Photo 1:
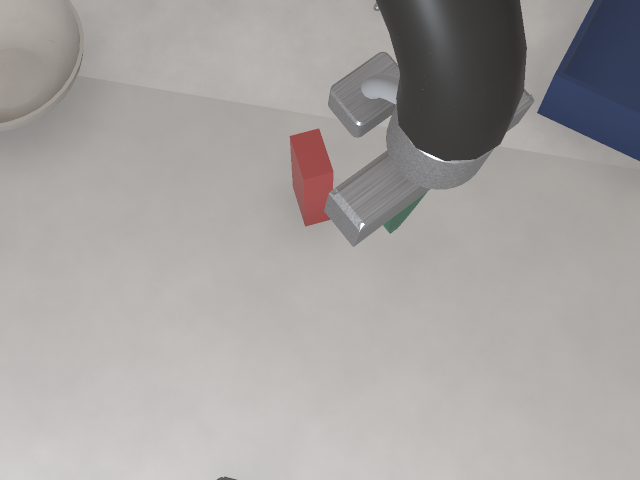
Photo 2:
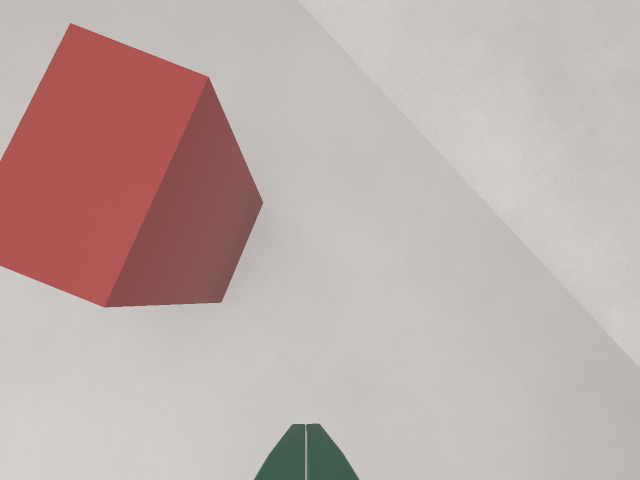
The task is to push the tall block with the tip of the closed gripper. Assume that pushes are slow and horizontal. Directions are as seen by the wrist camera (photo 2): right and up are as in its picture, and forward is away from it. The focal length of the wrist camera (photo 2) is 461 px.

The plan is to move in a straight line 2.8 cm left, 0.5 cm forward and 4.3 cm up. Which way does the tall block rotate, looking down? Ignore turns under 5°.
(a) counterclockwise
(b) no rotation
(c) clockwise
c

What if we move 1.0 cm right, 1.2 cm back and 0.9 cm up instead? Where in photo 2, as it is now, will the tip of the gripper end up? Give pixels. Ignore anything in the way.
(344, 420)
